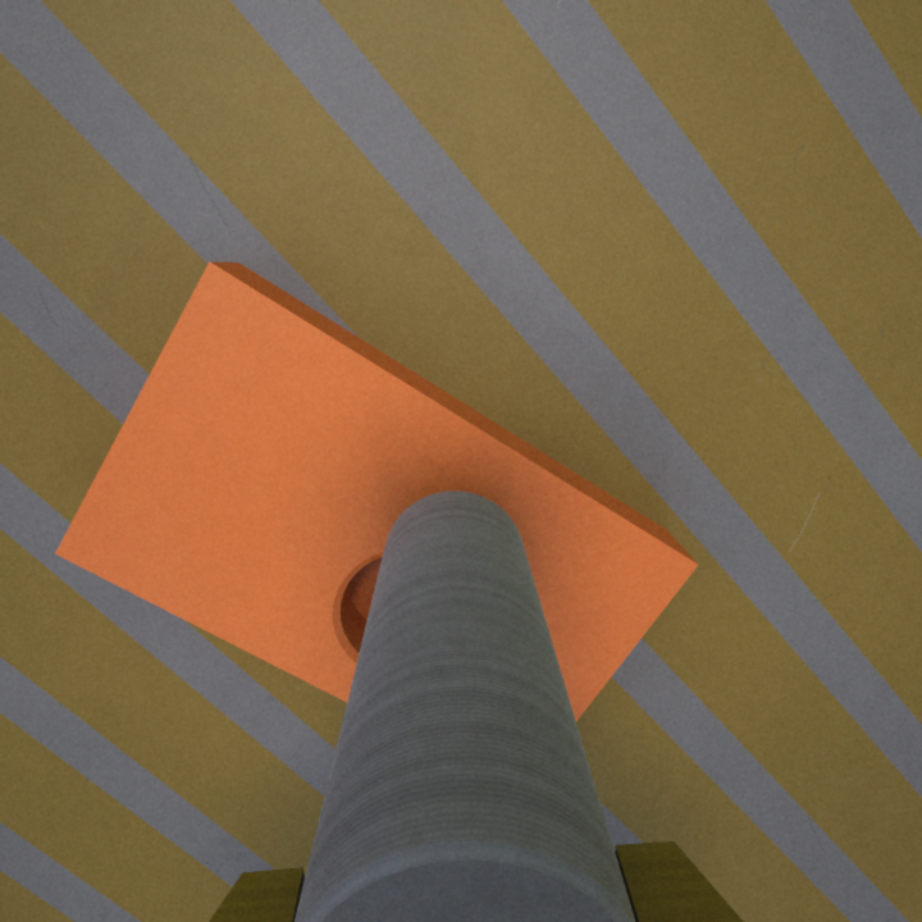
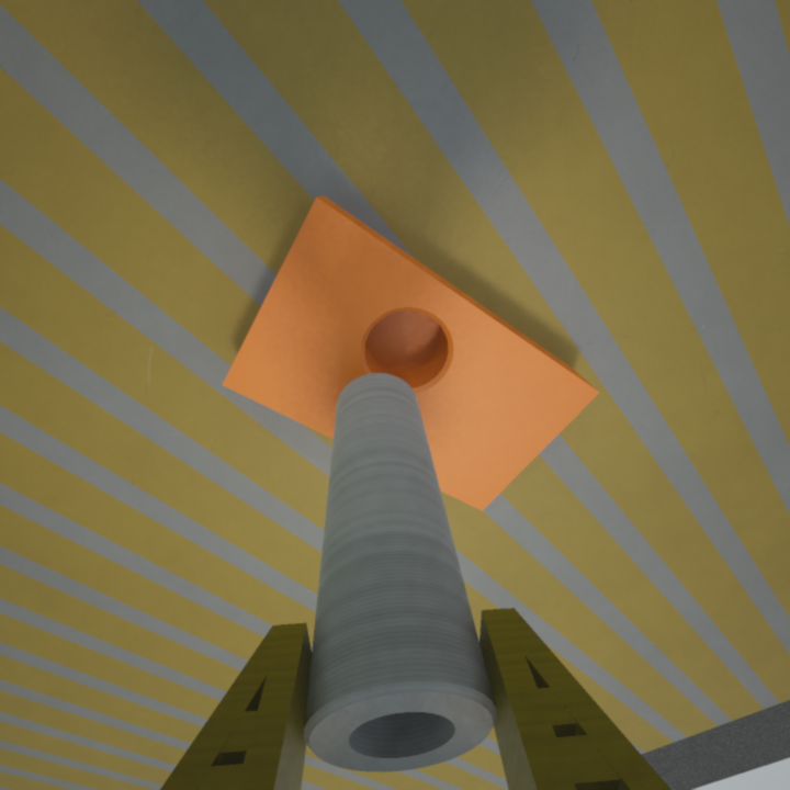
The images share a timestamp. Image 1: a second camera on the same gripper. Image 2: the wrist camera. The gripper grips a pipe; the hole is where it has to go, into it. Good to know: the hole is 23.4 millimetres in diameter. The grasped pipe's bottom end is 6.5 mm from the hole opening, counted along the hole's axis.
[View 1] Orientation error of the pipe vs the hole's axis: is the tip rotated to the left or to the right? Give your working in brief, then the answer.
Tip at (454,557)
50 mm back along its center line: (459,766)
If it were straight, that would be at (473,780)
The difference has a component of 14.4 px to the left
At about 10.88 px/mm, that's 14.4 / 10.88 = 1.3 mm
Its back end leans asin(1.3 / 50) = 1° that way, so its tip points to the right
Answer: Right

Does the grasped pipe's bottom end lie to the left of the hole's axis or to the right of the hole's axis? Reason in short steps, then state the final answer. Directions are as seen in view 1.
Tip at (454,557), hole at (406,616)
Gap along the axis ≈ 6.5 mm
Pushed straight in, it lands at (452,542)
Its miss has a component of 47.0 px to the right
Scale that way ≈ 5.75 px/mm
Offset = 47.0 / 5.75 = 8.2 mm
Answer: Right

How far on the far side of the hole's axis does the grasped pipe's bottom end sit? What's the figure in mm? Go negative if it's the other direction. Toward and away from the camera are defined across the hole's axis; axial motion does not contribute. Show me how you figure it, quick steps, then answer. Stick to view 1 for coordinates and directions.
View 1: tip at (454,557), hole at (406,616)
View 2: tip at (377,409), hole at (407,353)
Let g be the gap along the axis, d the offset away from view 1's camera, and s the offset to the right in view 1
s ≈ 8.2 mm
In view 1 it looks -9.7 mm out along the axis: 0.48 g + 0.88 d - 0.06 s = -9.7
In view 2 it looks 13.4 mm out along the axis: 0.39 g - 0.9 d - 0.21 s = 13.4
Solving: g = 6.5 mm, d = -14.0 mm
Answer: -14.0

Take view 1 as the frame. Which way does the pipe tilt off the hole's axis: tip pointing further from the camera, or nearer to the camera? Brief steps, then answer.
Tip at (454,557)
50 mm back along its center line: (459,766)
If it were straight, that would be at (473,780)
The difference has a component of 13.2 px nearer to the camera
At about 9.13 px/mm, that's 13.2 / 9.13 = 1.4 mm
Its back end leans asin(1.4 / 50) = 2° that way, so its tip points further from the camera
Answer: Further

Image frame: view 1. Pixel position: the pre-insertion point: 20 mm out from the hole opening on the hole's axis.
(401,682)

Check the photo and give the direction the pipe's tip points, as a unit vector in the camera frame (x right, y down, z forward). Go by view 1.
[-0.02, -0.24, 0.97]

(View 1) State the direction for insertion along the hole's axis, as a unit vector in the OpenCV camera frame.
[-0.05, -0.27, 0.96]

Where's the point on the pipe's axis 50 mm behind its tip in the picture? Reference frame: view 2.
(389,571)

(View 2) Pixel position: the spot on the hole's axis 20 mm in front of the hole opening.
(414,386)

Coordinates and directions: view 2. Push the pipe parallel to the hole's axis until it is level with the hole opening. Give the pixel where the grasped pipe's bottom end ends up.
(377,398)

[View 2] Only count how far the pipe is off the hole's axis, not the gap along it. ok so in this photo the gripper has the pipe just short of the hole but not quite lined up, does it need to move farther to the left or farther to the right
farther to the right

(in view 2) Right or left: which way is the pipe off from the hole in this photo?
It's off to the left.
